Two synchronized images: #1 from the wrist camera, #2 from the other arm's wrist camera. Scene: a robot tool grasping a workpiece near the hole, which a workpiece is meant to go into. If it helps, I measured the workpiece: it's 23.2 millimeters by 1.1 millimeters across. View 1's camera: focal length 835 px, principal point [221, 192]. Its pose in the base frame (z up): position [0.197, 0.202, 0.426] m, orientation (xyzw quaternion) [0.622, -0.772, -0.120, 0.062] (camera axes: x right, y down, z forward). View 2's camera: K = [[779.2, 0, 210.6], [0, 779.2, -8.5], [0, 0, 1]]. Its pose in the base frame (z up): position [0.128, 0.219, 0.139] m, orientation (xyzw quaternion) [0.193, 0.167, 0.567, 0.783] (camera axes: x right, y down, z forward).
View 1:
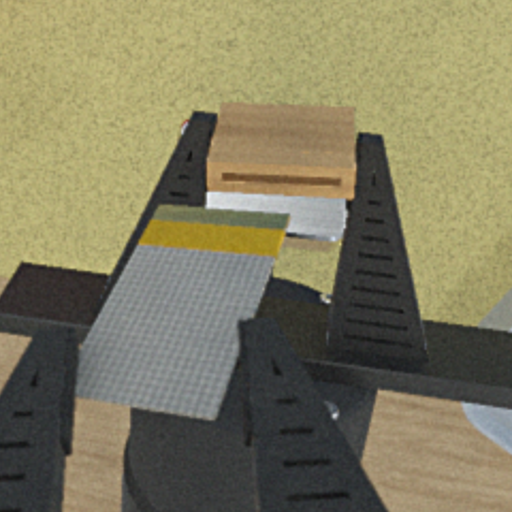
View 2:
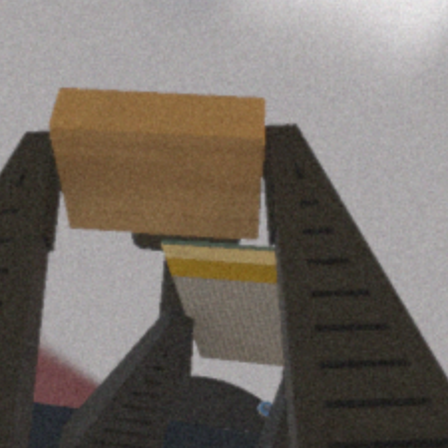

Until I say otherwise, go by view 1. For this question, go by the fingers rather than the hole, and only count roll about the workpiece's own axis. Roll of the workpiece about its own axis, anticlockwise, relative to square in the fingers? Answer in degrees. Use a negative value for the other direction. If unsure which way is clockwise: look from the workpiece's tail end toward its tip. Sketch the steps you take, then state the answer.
Across its tip, its midline runs from [160, 206] to [290, 216]
Square in the fingers, that would run from [158, 198] to [291, 225]
So it's rolled about 10° anticlockwise
=> +10
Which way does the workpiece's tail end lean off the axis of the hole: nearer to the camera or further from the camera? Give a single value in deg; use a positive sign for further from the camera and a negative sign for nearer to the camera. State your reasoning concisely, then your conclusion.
If it were straight, the workpiece would be seen about 38° from end-on
It's seen about 45° from end-on
Its tail end leans 45 - 38 = 7° further from the camera, so its tip points nearer to the camera
=> +7
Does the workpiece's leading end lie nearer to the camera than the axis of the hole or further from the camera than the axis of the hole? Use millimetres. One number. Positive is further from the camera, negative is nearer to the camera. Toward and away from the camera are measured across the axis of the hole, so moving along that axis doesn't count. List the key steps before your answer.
Tip at [223, 211], hole at [280, 180]
Gap along the axis ≈ 26.7 mm
Pushed straight in, it lands at [240, 128]
Its miss has a component of 45.5 px nearer to the camera
Scale that way ≈ 4.25 px/mm
Offset = 45.5 / 4.25 = 10.7 mm
=> -10.7
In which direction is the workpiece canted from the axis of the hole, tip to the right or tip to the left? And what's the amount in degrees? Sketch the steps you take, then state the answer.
Tip at [223, 211]
30 mm back along its center line: [159, 348]
If it were straight, that would be at [197, 341]
The difference has a component of 37.1 px to the left
At about 7.14 px/mm, that's 37.1 / 7.14 = 5.2 mm
Its tail end leans asin(5.2 / 30) = 10° that way, so its tip points to the right
=> Right, 10°
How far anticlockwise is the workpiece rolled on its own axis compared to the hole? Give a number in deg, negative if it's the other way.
+8
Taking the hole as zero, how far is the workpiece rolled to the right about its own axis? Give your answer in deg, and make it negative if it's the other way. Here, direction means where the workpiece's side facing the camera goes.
-8
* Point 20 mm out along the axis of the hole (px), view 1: [272, 243]
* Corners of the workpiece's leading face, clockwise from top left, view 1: [159, 204], [290, 213], [291, 218], [161, 209]
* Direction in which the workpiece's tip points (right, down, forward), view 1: [0.30, -0.63, 0.72]
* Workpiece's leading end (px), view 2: [219, 245]
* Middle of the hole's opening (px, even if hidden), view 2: [165, 213]
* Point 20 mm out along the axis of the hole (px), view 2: [170, 281]
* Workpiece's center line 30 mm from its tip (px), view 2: [244, 335]
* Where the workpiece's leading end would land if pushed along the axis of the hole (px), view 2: [219, 156]
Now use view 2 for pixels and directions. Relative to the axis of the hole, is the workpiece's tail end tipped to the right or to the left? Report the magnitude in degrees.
Right, 10°
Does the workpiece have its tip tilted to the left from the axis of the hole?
Yes
